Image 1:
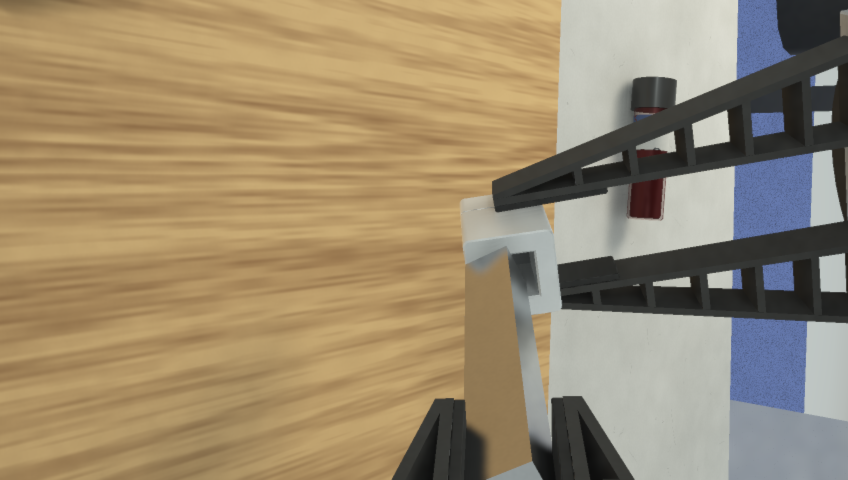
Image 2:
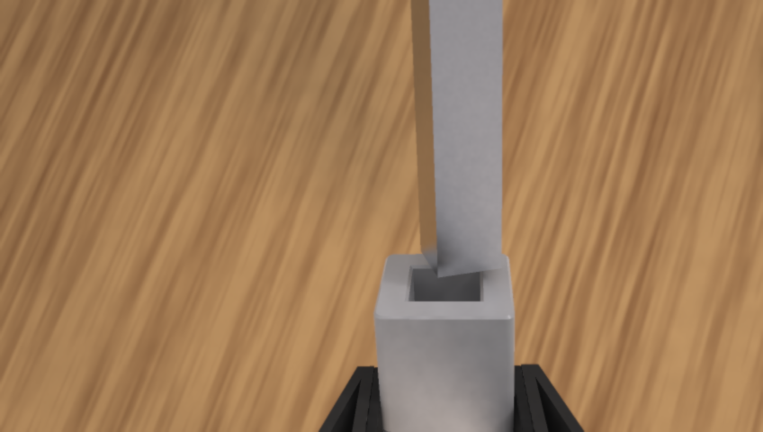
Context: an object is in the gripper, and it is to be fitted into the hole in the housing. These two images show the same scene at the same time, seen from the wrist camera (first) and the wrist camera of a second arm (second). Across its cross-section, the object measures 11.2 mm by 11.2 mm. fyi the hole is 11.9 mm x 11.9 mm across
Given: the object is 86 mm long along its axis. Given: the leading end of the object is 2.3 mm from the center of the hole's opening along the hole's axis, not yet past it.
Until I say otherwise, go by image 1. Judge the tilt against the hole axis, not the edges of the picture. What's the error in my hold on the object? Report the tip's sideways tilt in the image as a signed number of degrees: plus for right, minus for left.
2°
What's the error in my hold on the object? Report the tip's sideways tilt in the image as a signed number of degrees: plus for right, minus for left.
2°
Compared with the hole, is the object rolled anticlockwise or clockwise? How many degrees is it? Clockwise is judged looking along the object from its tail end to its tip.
18° anticlockwise
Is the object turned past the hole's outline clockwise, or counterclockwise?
counterclockwise
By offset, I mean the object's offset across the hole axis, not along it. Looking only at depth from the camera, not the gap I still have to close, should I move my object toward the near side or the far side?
Toward the far side.
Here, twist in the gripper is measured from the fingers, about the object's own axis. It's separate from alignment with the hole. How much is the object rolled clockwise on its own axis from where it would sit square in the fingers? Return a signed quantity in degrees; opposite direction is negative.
-24
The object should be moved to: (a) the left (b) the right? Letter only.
b
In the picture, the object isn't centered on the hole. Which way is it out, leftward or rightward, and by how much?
Leftward, 4 mm
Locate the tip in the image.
(495, 274)
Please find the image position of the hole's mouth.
(513, 277)
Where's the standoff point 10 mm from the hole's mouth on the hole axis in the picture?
(516, 293)
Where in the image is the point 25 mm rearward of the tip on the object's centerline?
(499, 319)
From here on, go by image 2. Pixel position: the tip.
(459, 259)
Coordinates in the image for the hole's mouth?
(445, 282)
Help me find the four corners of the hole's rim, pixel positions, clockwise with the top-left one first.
(412, 266), (479, 266), (480, 300), (407, 300)
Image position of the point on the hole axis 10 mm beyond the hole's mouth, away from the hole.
(443, 229)
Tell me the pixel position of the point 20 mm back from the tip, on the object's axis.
(457, 149)
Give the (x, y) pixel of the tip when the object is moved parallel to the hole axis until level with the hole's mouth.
(460, 270)
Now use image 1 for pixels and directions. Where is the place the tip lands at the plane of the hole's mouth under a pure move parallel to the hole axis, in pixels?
(495, 270)
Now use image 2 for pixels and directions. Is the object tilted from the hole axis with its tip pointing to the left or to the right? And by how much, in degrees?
0°
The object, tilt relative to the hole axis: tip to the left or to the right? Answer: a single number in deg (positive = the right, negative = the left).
0
